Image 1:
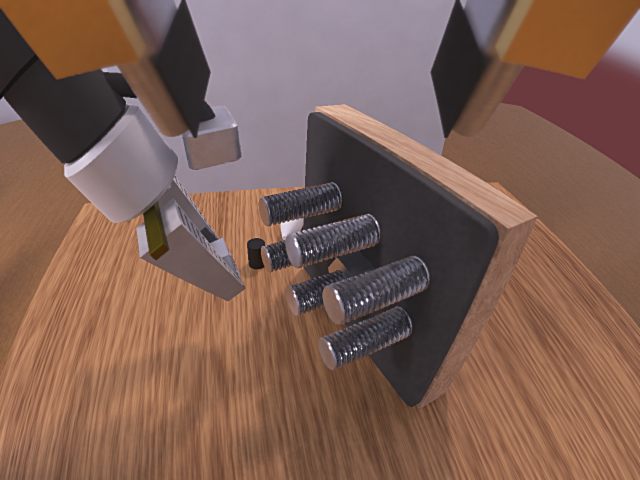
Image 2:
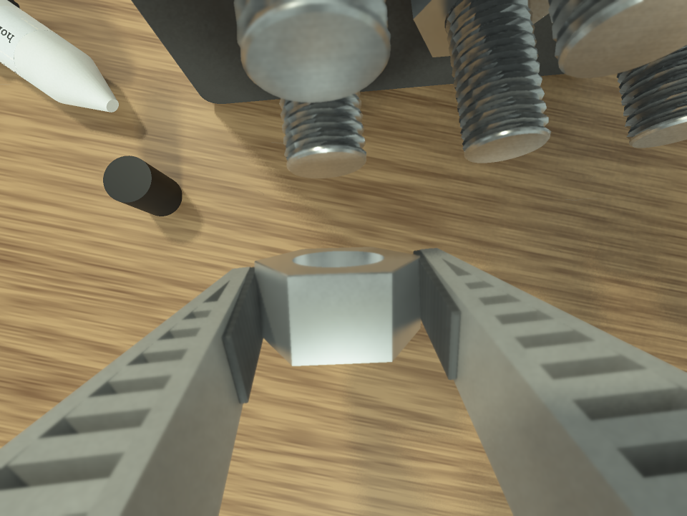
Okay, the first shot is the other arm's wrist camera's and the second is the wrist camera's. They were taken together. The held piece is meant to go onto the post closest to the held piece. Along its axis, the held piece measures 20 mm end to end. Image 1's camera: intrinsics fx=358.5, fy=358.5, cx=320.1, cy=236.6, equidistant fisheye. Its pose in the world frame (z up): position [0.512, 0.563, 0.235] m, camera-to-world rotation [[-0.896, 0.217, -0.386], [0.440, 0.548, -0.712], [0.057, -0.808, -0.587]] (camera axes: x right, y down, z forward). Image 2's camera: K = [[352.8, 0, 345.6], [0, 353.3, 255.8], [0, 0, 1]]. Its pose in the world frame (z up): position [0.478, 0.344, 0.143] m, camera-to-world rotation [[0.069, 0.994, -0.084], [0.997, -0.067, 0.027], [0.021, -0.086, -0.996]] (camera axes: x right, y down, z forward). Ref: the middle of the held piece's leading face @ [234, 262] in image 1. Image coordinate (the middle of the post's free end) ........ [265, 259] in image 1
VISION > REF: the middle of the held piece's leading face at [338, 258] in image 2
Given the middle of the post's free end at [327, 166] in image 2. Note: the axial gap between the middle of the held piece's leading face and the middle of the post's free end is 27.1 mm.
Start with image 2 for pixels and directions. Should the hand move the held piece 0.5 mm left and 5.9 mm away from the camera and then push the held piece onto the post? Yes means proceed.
No. Tilt the held piece's back end 4.0° right and 14.6° toward the camera, pivoting on its leading end. Then make that move, and push it straight on.
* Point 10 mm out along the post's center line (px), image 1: [254, 262]
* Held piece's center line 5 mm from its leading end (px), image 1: [228, 265]
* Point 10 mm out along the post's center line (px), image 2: [330, 200]
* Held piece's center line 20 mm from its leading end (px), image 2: [340, 329]
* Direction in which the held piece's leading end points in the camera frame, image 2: [-0.03, -0.99, -0.17]
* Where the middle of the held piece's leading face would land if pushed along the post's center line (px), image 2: [328, 158]
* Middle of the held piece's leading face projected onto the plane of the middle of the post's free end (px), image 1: [265, 254]

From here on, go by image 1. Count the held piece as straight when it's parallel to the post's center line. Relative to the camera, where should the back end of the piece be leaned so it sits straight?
Toward the camera

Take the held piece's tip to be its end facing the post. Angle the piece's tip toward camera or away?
away

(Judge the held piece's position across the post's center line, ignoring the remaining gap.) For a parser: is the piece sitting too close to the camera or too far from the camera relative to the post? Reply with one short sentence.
It is too close to the camera.

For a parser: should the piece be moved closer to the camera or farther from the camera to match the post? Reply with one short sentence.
It should be moved farther from the camera.
